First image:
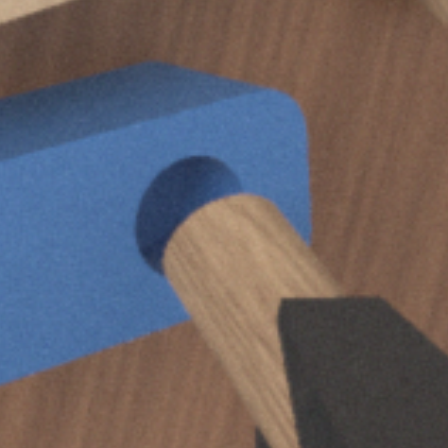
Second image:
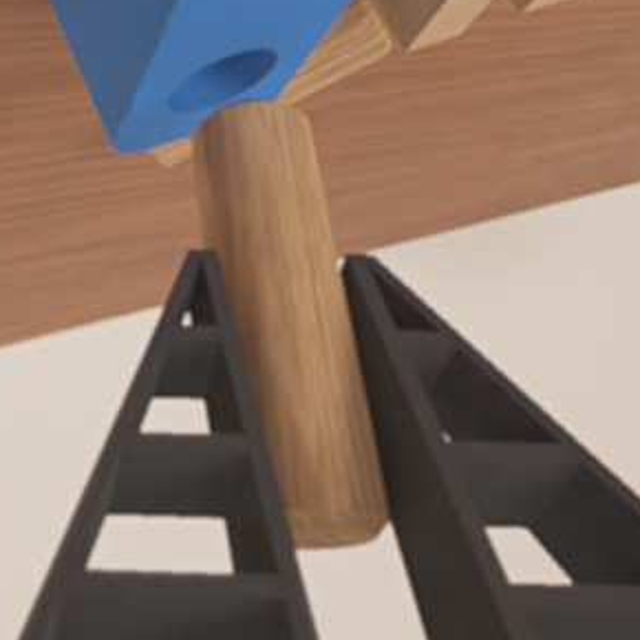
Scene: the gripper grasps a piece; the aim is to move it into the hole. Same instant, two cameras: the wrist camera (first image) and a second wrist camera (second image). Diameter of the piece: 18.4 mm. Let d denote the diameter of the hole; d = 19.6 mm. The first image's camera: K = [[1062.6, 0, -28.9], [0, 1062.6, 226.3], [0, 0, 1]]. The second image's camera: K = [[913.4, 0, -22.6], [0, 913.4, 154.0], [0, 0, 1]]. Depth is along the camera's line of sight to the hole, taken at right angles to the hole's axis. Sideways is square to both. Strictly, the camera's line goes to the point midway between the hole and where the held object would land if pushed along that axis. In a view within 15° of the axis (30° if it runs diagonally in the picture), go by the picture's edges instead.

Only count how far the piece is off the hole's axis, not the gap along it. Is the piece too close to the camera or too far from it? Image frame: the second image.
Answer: Too close

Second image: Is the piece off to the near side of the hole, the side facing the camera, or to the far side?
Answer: near

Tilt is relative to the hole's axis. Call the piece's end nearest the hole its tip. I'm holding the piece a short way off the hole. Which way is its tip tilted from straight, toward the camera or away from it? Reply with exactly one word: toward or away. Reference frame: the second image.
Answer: away

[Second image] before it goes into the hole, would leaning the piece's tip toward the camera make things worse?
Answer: no

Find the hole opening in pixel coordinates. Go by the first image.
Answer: (191, 218)

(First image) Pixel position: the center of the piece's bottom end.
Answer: (218, 238)

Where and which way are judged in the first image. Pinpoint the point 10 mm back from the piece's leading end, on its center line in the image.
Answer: (250, 283)

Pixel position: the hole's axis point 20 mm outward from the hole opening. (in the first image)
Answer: (273, 257)

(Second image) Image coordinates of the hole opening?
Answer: (221, 82)

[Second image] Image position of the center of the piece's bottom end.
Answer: (248, 125)

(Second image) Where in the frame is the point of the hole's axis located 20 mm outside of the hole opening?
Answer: (274, 188)

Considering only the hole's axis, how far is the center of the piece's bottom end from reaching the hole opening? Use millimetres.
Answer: 9.2 mm

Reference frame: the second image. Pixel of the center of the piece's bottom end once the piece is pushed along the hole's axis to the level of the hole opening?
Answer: (224, 77)

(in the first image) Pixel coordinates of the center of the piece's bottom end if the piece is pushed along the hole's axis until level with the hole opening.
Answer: (182, 221)

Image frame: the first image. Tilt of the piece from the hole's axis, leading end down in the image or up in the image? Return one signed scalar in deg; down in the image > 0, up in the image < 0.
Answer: -22

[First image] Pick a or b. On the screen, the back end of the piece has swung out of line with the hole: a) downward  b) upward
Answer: a

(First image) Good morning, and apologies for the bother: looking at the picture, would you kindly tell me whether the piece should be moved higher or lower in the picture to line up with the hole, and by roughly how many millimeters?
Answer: Higher, by 0.9 mm

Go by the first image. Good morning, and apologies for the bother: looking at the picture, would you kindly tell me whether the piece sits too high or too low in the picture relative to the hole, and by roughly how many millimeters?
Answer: Too low, by 0.9 mm
